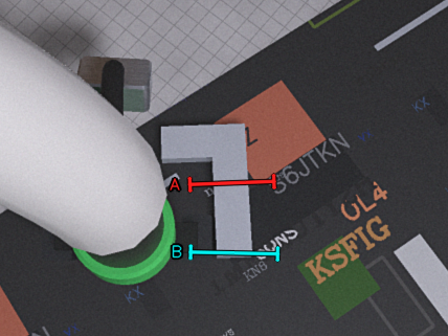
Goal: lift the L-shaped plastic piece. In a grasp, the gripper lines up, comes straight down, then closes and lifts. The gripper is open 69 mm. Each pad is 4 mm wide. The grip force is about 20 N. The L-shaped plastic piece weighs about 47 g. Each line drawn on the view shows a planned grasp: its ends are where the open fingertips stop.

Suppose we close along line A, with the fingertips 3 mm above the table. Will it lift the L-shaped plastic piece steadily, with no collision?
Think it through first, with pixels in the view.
Open fingertips: (189, 184) and (274, 181)
Way in: clear.
The fingers overlap it by 10 mm from their tips.
Width at the pads: 27 mm
Once gripped, the pads press on it head-on.
Weight: about 47 g
Center of mass: (218, 177), 10 mm horizontally from the middle of where it's gripped
The pads can hold that.
Answer: Yes
